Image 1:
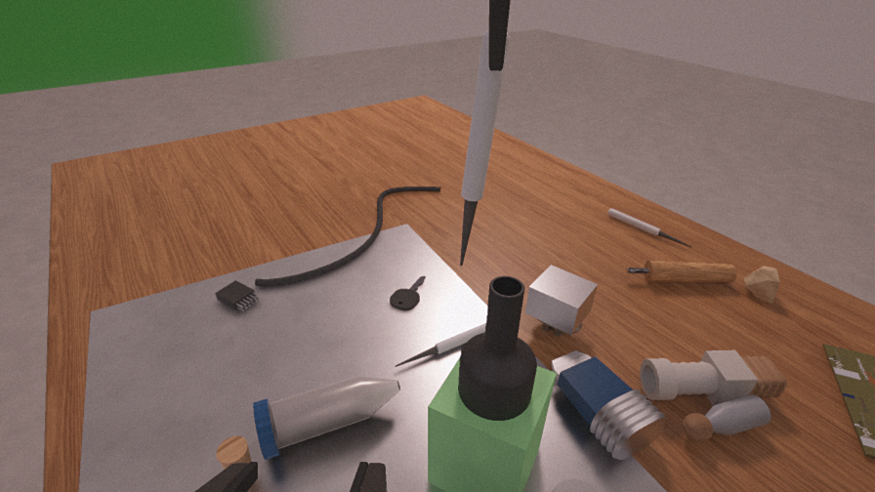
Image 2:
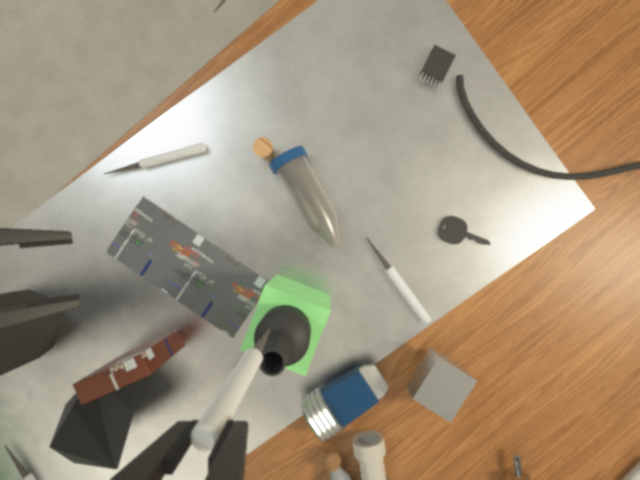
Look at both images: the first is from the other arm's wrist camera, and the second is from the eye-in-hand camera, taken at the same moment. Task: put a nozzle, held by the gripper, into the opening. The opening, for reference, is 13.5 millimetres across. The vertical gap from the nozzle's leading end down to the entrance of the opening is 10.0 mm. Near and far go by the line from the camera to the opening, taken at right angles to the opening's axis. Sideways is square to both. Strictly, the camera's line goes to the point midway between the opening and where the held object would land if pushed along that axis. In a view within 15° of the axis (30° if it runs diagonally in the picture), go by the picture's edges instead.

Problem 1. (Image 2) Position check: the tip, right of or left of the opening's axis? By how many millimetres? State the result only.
9.3 mm left

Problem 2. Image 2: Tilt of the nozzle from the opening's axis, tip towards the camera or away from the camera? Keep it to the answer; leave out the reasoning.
Towards

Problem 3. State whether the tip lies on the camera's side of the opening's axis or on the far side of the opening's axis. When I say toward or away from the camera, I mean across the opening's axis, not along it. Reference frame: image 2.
Camera's side

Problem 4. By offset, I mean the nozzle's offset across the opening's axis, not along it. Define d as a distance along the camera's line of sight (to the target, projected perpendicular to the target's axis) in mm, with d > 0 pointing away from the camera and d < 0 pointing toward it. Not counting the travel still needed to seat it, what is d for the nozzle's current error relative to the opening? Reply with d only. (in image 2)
-19.3

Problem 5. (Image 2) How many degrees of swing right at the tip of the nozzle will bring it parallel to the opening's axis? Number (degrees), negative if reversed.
-0.8

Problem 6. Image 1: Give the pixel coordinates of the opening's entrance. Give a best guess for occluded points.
(507, 286)

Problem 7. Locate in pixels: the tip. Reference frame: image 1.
(461, 265)

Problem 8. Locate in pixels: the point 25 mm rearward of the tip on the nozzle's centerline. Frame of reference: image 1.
(468, 219)

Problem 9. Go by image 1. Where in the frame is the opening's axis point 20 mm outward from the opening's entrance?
(511, 250)

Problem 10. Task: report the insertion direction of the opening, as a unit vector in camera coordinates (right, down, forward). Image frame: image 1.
[-0.01, 0.83, 0.56]

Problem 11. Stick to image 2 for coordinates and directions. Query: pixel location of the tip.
(269, 330)

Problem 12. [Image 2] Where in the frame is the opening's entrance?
(272, 362)

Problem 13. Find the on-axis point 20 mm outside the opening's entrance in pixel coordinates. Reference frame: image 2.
(266, 375)

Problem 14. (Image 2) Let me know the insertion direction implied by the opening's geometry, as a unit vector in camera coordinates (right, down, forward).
[0.02, -0.02, 1.00]

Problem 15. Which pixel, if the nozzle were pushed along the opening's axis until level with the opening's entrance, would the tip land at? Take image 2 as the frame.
(271, 325)

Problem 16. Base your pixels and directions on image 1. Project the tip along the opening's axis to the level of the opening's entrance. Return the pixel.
(460, 282)
